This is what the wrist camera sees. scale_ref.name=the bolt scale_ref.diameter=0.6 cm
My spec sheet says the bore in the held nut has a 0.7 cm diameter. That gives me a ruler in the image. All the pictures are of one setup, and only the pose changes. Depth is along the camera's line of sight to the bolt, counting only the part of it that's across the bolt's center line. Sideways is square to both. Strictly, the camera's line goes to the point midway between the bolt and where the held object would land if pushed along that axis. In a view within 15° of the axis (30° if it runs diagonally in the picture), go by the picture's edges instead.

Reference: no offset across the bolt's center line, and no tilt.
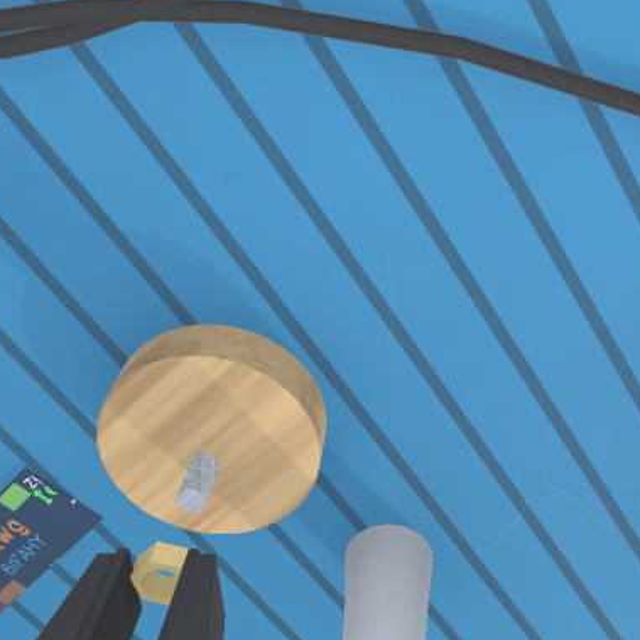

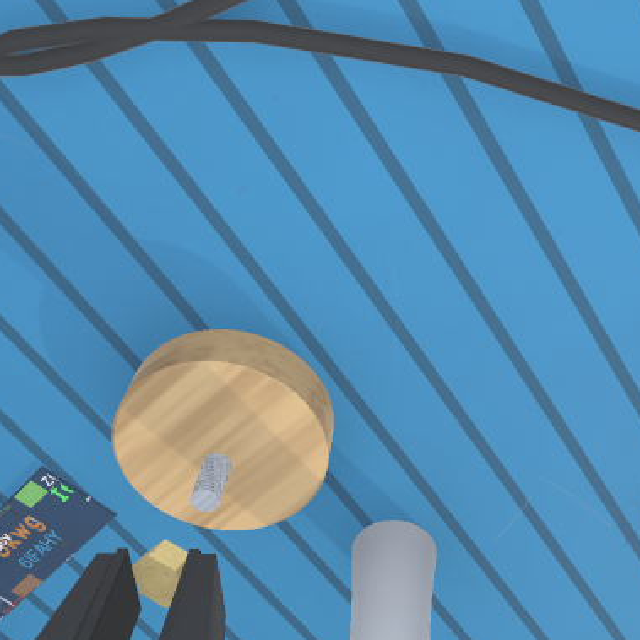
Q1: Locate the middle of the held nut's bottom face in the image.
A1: (174, 564)
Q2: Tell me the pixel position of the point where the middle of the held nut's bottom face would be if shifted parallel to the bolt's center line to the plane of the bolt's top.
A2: (201, 485)
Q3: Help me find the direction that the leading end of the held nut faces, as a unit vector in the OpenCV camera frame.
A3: [0.35, -0.38, 0.86]
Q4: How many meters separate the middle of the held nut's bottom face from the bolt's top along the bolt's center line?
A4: 0.021 m

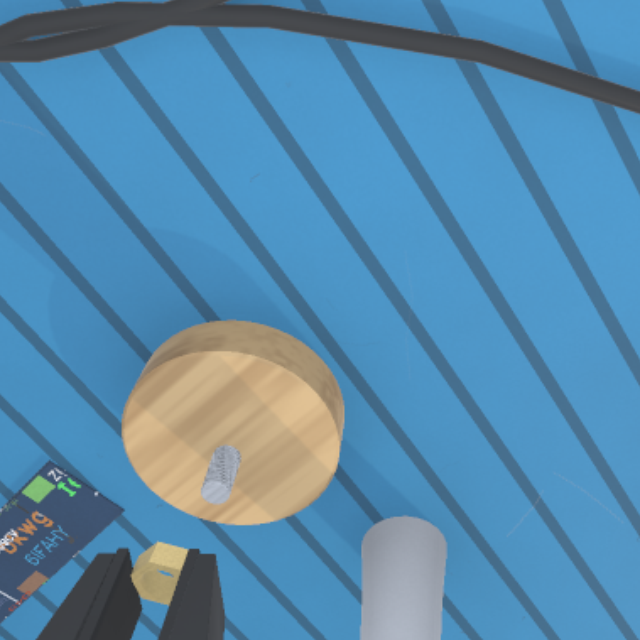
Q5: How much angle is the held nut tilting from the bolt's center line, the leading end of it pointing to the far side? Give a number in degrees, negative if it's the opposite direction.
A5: -2
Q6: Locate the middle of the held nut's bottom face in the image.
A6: (170, 562)
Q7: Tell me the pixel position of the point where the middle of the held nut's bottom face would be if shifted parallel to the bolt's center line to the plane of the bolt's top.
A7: (197, 487)
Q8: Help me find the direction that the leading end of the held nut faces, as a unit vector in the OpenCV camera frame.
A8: [0.06, -0.52, 0.85]
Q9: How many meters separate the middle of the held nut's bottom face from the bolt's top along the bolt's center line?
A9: 0.021 m

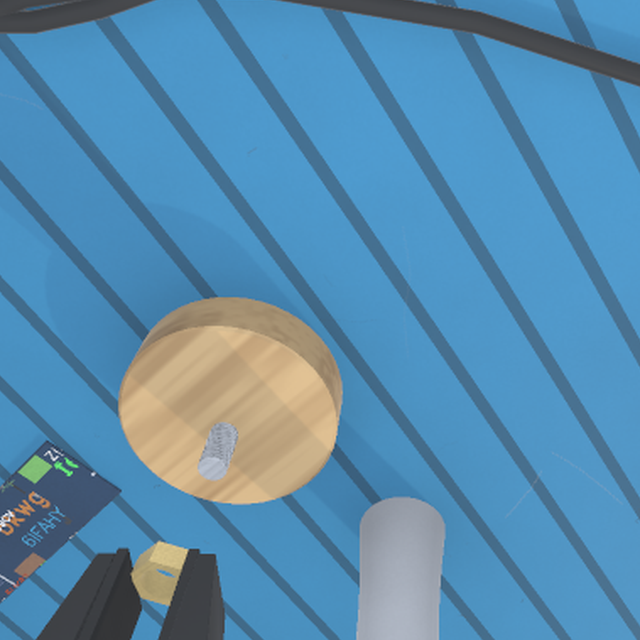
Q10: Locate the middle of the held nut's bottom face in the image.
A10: (170, 562)
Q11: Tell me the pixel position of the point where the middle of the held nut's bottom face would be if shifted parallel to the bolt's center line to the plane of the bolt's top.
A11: (199, 481)
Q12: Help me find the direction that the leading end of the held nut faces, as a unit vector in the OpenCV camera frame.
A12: [0.08, -0.50, 0.86]
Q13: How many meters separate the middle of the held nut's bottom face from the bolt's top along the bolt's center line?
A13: 0.023 m

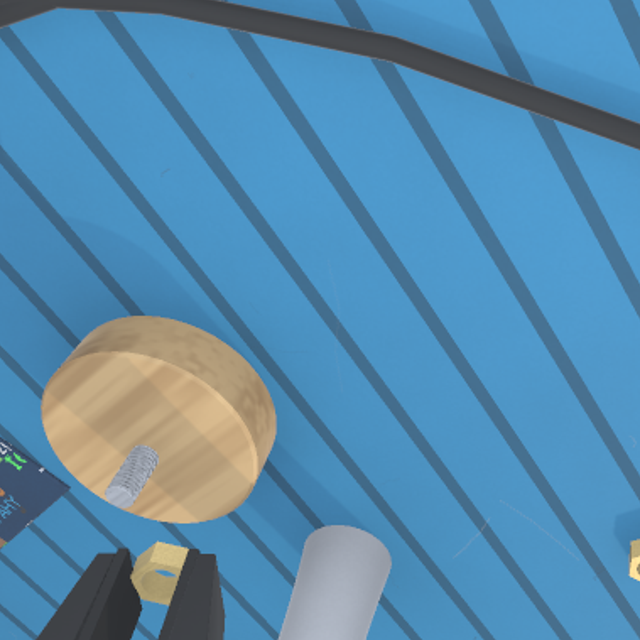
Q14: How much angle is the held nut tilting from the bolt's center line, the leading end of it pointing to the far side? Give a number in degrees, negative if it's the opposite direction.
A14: 9
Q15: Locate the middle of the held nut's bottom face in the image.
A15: (169, 562)
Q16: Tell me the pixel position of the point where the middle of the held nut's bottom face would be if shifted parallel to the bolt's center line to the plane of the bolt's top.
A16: (197, 509)
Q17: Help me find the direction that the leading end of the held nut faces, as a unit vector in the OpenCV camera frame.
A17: [0.01, -0.50, 0.86]
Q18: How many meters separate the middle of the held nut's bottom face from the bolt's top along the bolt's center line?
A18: 0.013 m

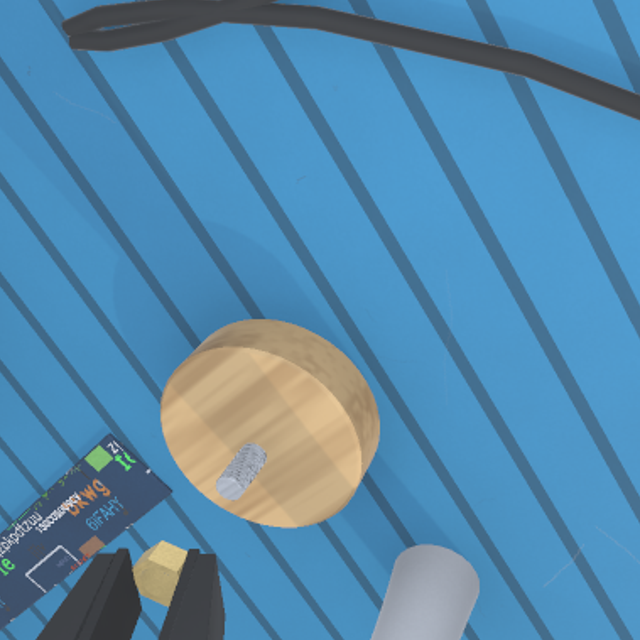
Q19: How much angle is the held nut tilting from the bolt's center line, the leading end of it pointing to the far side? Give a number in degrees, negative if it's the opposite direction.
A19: 0
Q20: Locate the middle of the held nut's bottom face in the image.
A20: (173, 563)
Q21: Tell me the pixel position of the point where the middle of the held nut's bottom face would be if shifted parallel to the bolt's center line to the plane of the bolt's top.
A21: (228, 488)
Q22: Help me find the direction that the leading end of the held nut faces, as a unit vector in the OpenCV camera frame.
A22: [0.26, -0.47, 0.85]
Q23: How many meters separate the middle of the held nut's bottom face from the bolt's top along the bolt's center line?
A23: 0.022 m

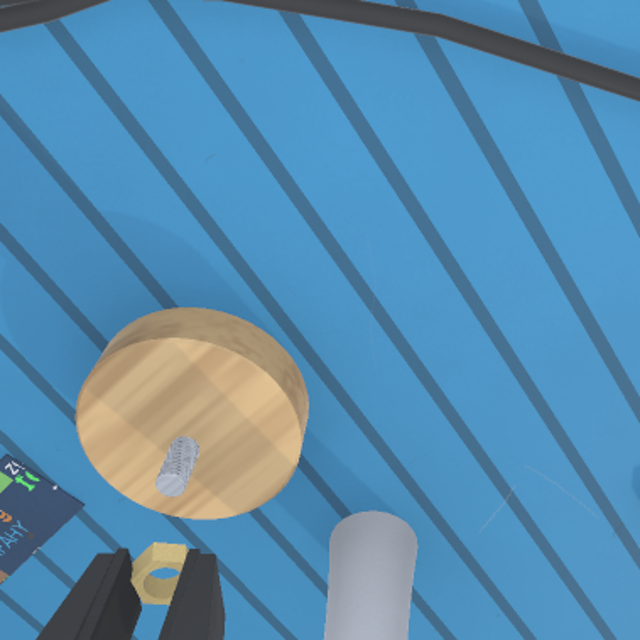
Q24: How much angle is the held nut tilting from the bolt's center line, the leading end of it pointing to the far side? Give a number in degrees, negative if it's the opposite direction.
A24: 8
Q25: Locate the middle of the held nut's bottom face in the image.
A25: (165, 563)
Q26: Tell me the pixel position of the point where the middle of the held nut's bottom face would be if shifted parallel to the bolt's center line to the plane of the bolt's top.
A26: (188, 501)
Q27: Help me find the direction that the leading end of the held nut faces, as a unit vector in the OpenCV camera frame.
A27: [-0.23, -0.45, 0.87]
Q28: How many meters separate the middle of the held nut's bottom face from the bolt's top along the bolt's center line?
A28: 0.017 m

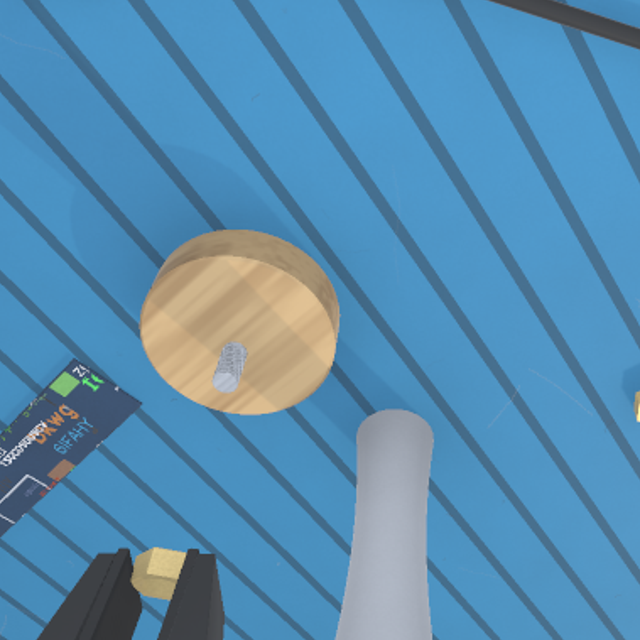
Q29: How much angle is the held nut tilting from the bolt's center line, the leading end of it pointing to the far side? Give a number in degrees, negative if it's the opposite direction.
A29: -14
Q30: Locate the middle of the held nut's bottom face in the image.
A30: (168, 560)
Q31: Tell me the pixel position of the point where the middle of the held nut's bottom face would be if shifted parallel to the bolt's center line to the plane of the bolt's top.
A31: (224, 383)
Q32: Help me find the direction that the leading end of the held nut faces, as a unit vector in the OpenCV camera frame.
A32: [0.06, -0.76, 0.65]
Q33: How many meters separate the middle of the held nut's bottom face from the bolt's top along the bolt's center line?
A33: 0.051 m
